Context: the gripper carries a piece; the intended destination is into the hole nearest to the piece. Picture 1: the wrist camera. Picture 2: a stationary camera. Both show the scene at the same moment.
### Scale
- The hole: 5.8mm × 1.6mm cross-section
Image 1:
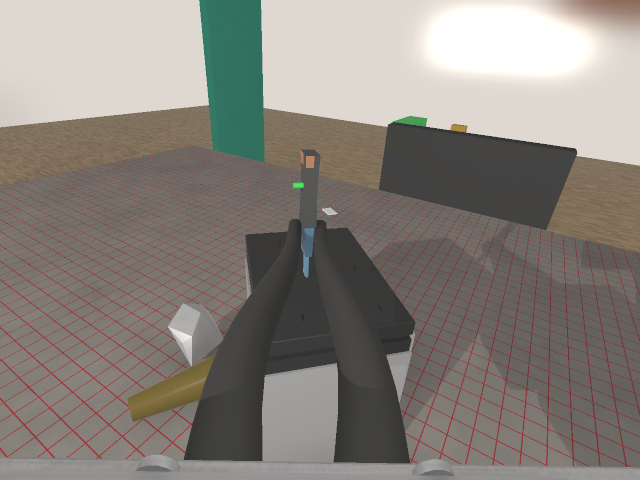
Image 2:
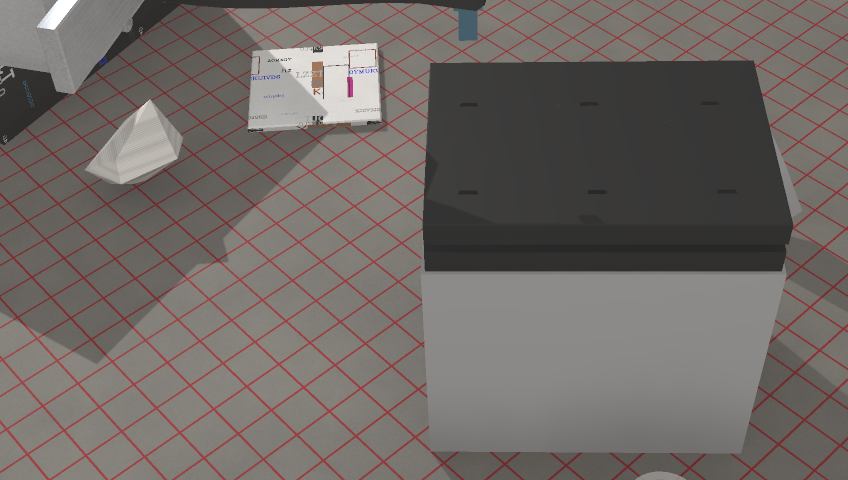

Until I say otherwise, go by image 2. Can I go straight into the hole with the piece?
Yes. It's lined up and straight, so push it straight in.
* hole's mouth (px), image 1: (303, 317)
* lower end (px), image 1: (305, 274)
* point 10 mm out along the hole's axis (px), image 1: (304, 300)
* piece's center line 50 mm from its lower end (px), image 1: (310, 156)
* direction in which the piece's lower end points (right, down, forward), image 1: [-0.05, 0.88, 0.47]
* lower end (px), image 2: (468, 39)
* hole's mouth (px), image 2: (469, 104)
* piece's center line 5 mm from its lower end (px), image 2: (468, 25)
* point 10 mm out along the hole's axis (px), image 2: (468, 78)
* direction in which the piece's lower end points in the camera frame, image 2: [0.03, 0.69, 0.72]
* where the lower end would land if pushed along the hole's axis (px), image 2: (468, 104)
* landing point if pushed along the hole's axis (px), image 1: (303, 318)
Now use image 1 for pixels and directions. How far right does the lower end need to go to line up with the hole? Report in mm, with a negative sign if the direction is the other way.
0
